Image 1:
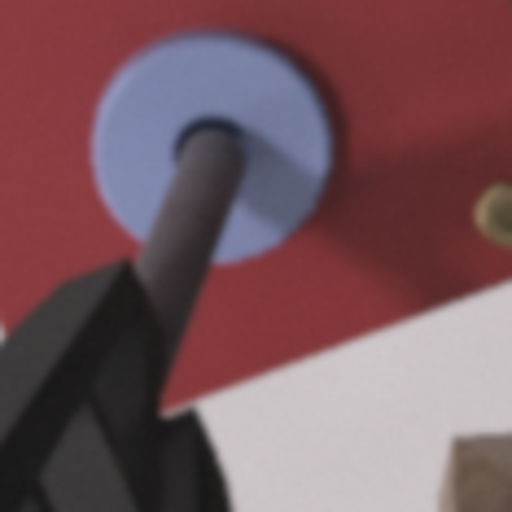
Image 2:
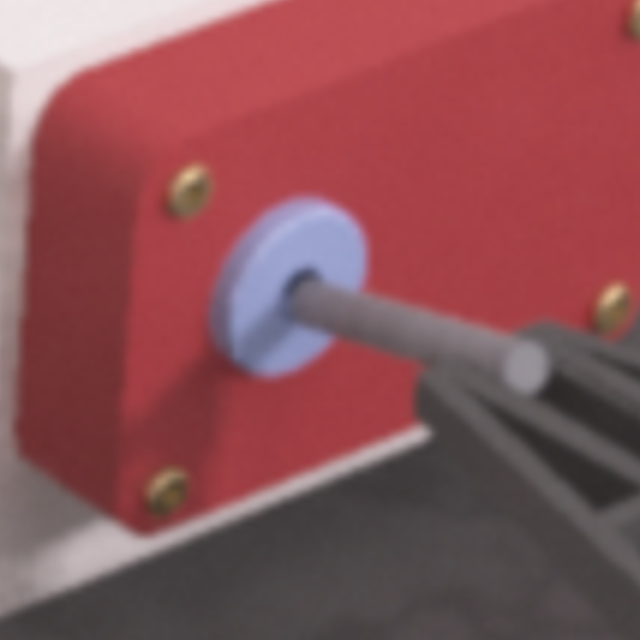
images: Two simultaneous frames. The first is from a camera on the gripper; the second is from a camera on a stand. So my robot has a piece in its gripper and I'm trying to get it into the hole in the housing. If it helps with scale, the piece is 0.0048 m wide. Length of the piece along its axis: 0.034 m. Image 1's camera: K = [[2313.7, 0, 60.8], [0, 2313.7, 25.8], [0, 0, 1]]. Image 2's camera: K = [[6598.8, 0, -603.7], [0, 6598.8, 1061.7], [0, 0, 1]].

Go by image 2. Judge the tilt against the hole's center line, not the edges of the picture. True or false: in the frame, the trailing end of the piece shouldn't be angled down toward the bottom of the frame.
False
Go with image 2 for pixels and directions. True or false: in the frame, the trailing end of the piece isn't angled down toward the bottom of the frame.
True
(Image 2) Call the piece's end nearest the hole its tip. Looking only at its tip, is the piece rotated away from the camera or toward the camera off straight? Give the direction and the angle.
Away from the camera, 16.5°
